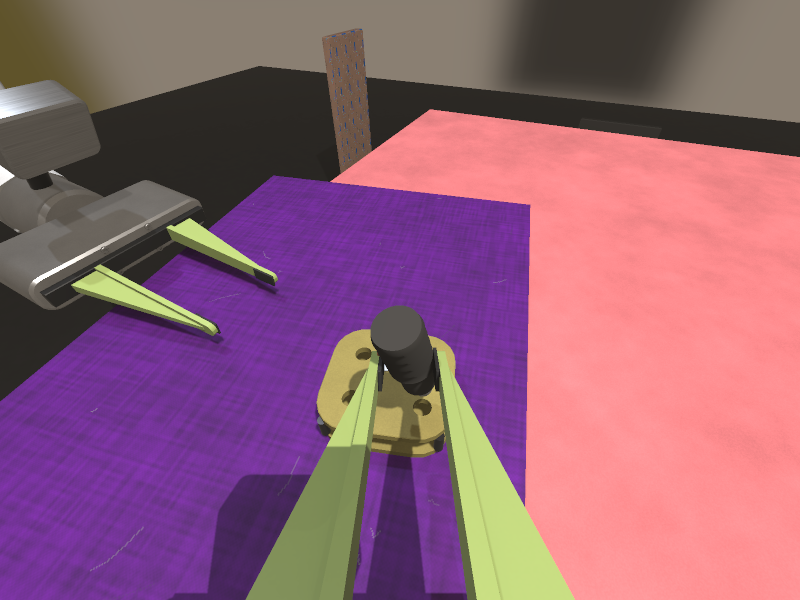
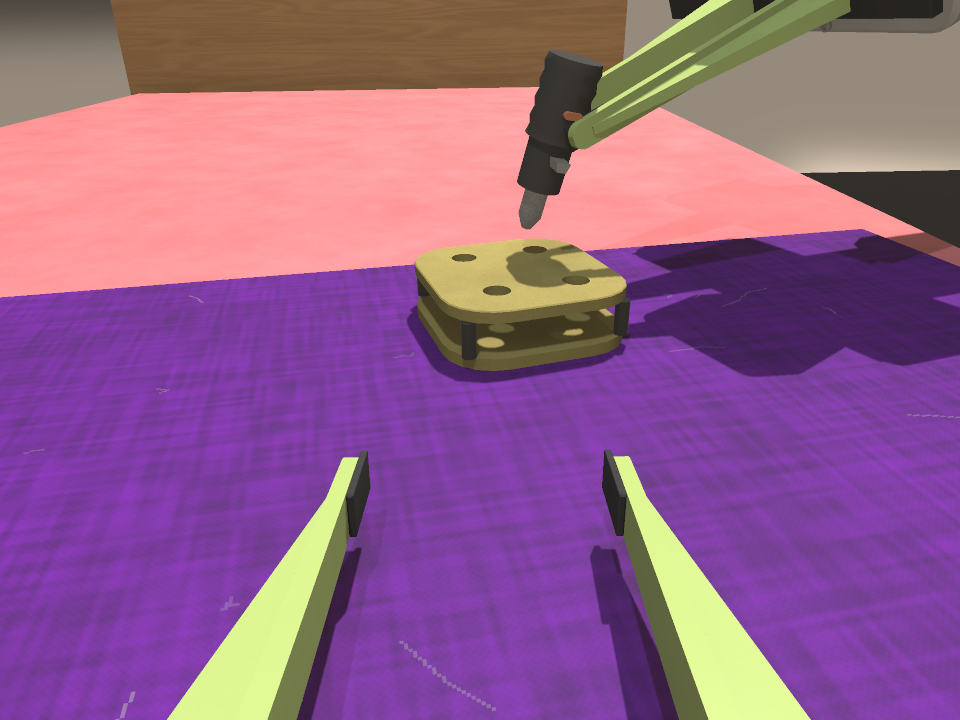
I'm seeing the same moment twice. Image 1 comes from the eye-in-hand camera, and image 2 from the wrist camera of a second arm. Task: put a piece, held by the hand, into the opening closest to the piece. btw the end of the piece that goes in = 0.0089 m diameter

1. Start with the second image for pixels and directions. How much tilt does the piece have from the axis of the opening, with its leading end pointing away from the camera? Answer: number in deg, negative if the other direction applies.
4.9
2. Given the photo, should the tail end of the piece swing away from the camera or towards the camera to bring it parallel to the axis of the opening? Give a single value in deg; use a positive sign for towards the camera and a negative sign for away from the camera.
-4.9
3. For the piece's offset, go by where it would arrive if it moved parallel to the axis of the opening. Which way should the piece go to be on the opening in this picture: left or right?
right
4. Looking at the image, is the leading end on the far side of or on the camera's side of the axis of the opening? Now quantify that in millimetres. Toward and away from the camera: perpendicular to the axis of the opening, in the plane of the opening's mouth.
0.8 mm to the camera's side
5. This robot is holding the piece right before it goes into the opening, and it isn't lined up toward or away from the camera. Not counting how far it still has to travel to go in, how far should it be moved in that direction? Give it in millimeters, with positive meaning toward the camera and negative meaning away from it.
-0.8 mm
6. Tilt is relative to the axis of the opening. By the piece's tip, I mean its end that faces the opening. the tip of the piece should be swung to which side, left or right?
right
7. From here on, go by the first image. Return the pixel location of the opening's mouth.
(422, 407)
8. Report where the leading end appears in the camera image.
(424, 391)
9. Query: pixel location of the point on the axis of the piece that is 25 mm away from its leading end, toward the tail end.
(415, 370)
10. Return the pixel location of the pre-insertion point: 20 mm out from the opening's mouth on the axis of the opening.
(423, 385)
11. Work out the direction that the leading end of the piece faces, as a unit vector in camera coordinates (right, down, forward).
[0.21, 0.57, 0.79]
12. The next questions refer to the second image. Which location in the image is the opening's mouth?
(534, 249)
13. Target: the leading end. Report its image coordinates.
(526, 227)
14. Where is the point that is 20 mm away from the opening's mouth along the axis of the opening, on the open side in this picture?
(536, 198)
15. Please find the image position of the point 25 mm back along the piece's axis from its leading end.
(544, 164)
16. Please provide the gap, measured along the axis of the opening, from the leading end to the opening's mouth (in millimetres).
9.0
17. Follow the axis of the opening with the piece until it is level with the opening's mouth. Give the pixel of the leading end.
(525, 250)
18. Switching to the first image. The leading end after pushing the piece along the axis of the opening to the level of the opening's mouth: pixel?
(424, 401)
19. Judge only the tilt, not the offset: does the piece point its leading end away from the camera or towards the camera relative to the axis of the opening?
Away
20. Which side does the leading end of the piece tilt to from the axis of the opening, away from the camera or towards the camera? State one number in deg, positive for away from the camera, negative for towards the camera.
11.4
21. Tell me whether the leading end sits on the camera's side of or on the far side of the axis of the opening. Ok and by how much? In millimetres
3.5 mm to the far side
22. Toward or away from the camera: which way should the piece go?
Toward the camera
